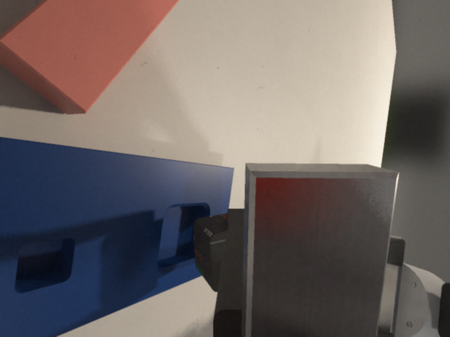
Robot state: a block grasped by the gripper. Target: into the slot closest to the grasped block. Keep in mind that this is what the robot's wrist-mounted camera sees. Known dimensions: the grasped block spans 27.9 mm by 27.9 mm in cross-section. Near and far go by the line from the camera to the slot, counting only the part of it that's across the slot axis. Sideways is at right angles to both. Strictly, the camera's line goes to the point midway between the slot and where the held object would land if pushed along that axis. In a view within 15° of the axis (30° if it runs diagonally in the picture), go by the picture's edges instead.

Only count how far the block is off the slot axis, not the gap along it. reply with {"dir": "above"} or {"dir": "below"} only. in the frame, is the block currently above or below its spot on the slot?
{"dir": "above"}
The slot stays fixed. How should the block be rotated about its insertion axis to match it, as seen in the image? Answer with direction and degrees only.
clockwise 12 degrees
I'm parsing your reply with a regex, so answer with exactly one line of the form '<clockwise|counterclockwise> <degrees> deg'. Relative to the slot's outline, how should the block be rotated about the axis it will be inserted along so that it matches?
clockwise 12 deg
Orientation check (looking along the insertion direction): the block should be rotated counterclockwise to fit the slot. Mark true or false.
False
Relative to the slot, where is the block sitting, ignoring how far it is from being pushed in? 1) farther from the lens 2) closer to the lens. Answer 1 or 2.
1
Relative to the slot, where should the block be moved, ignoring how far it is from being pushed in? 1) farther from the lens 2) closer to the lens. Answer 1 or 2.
2
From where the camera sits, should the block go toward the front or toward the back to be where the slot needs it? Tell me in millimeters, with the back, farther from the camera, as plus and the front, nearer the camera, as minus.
-10.5 mm
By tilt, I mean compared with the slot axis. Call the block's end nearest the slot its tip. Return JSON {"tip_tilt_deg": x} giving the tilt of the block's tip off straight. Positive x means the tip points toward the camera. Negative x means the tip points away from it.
{"tip_tilt_deg": -24}
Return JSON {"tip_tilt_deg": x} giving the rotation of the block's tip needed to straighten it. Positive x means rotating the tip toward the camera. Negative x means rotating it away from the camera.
{"tip_tilt_deg": 24}
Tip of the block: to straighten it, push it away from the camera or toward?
Toward
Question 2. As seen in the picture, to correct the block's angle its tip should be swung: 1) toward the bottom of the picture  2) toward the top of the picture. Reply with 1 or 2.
1
